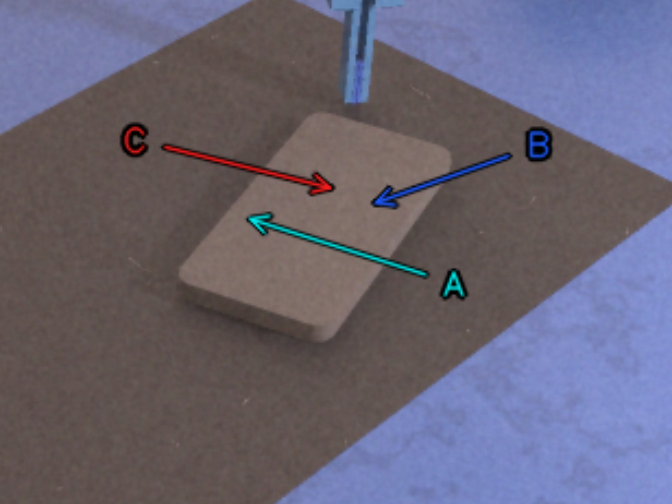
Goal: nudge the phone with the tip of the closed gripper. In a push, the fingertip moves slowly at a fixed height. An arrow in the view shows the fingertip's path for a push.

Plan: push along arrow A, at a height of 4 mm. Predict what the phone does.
It slides, and turns clockwise by about 40° (seen from above).
